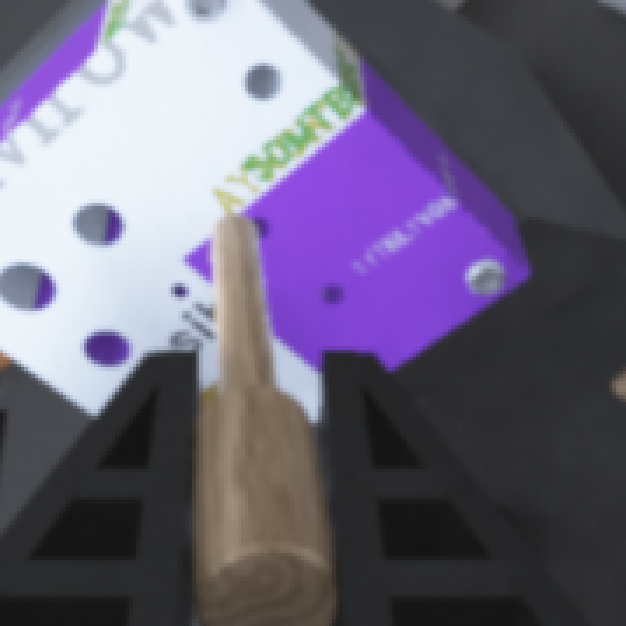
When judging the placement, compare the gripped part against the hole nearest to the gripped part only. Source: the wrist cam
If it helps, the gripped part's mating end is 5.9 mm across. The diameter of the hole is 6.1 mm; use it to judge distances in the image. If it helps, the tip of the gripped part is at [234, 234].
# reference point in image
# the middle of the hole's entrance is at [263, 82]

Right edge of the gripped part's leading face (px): [256, 234]
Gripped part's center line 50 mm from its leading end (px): [254, 448]
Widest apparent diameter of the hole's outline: 41 px
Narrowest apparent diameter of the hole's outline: 37 px
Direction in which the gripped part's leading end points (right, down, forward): [-0.06, -0.46, 0.89]
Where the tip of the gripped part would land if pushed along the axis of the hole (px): [237, 110]
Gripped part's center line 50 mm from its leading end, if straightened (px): [224, 527]
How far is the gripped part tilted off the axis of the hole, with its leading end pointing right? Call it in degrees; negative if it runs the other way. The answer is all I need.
-3
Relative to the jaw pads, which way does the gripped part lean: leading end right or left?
Left
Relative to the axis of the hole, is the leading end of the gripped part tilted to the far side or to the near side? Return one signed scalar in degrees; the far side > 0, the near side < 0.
+11
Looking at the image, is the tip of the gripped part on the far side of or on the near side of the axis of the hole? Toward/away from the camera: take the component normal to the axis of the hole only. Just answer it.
Far side
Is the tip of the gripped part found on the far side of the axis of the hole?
Yes
